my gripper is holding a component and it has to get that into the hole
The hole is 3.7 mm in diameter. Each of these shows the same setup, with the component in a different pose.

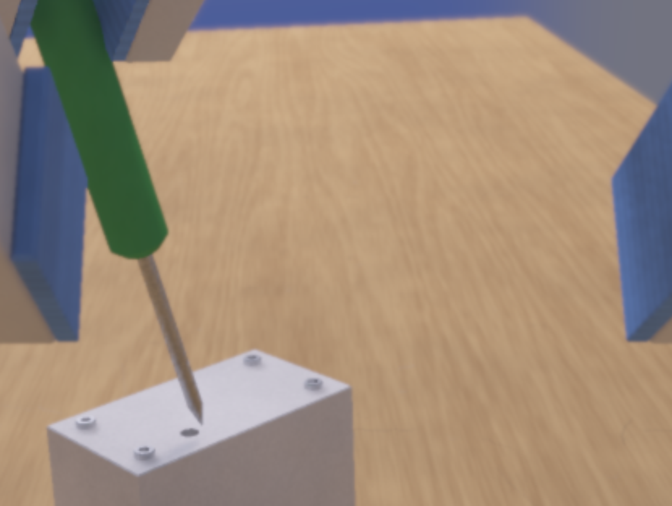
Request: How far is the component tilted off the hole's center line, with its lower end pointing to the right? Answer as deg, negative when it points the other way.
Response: 13

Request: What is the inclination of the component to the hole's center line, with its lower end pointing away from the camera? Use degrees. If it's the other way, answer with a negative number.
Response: 8

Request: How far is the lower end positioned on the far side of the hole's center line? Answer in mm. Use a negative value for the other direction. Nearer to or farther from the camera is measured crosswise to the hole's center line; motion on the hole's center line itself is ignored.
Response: -2.5

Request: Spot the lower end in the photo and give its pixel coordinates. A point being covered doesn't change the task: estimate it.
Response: (202,424)

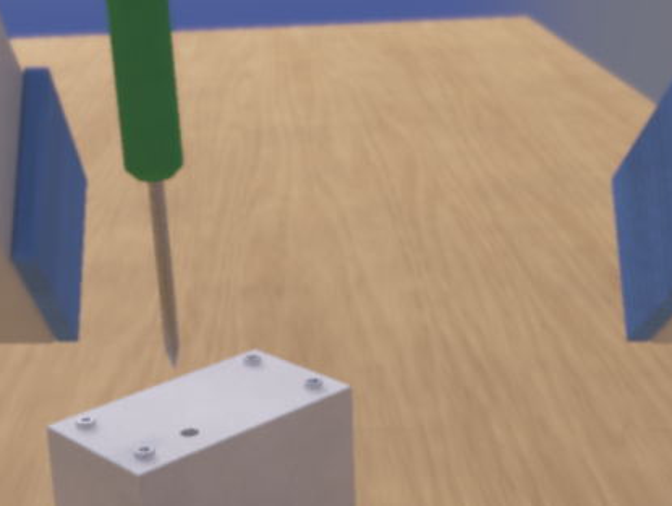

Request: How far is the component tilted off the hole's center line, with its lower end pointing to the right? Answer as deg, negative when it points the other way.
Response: 2

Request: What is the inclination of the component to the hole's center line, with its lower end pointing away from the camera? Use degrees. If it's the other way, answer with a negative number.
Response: 1

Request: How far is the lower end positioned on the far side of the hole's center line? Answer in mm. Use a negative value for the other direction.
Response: 4.1

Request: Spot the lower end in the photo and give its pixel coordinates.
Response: (174,368)

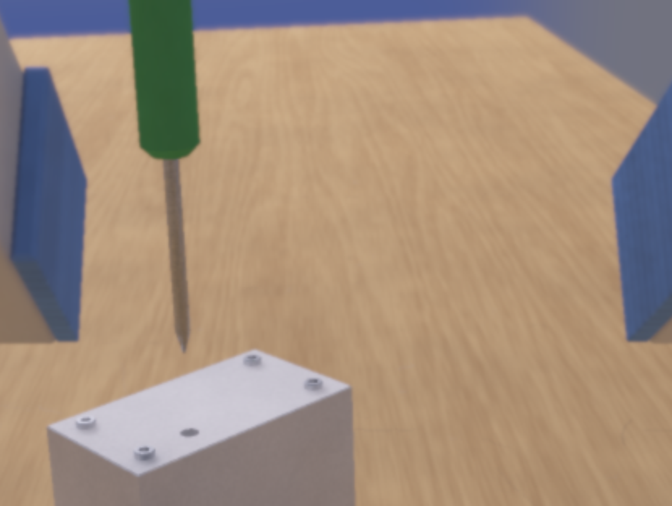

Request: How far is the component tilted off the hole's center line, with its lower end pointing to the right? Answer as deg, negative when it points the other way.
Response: 0

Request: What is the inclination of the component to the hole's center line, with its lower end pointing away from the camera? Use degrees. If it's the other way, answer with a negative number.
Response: 0

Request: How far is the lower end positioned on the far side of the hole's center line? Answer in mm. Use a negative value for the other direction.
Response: 0.0

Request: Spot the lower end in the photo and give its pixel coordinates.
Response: (184,353)

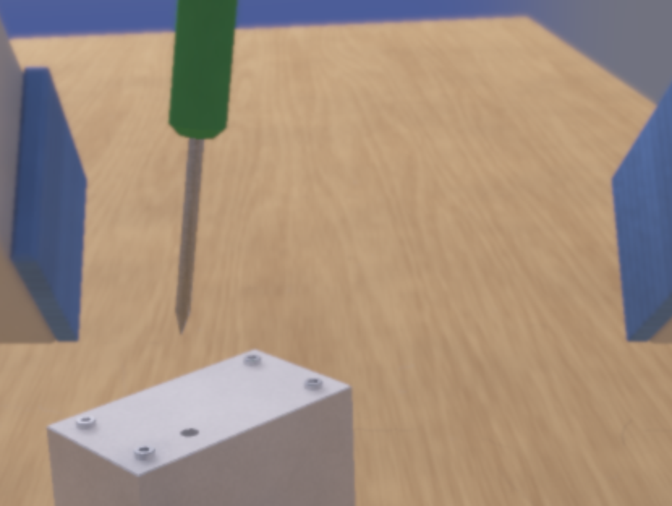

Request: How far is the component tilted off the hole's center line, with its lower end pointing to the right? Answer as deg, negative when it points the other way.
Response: -8

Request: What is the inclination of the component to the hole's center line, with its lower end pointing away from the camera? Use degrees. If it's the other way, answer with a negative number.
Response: -4

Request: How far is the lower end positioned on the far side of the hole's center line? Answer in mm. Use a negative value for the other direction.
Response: 4.8

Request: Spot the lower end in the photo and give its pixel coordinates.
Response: (180,334)

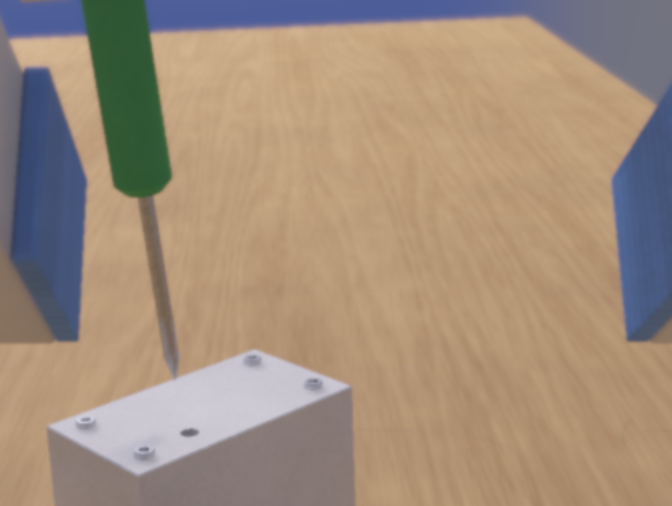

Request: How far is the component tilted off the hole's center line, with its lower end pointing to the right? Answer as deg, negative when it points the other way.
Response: 5

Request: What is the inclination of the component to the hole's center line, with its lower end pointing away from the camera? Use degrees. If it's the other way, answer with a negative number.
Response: 2

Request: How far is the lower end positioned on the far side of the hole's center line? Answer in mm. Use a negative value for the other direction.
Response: 4.1

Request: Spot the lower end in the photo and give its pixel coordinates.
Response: (175,379)

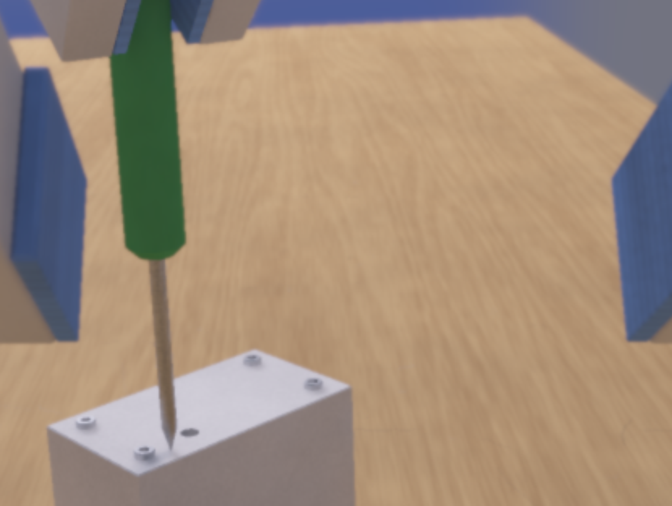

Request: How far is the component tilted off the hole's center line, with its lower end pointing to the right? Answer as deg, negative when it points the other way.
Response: 0

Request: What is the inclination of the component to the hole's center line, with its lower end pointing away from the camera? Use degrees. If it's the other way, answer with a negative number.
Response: 0

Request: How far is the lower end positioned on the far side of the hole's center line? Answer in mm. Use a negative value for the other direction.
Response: -6.7

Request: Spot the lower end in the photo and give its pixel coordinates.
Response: (171,449)

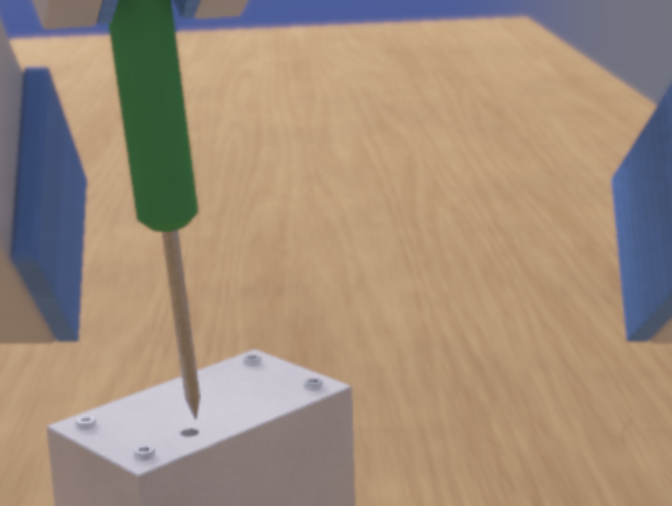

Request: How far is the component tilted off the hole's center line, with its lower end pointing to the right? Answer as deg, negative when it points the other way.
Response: 4

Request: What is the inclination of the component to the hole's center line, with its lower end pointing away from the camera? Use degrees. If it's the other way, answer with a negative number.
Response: 2

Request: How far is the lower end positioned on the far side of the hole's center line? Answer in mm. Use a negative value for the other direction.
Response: -6.9

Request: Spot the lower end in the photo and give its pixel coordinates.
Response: (195,419)

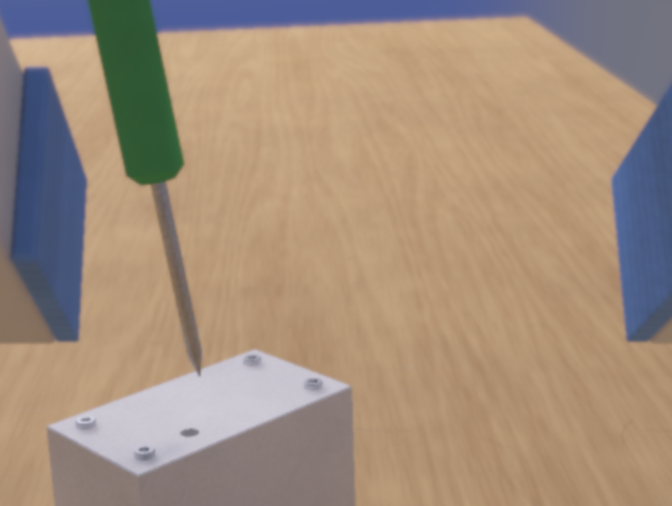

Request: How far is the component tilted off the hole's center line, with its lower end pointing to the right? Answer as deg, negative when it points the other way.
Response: 8

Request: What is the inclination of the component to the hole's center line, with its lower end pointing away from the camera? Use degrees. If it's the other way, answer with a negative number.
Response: -6

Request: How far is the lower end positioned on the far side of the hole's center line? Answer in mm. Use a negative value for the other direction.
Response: 0.1

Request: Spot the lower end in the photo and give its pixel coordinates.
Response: (199,376)
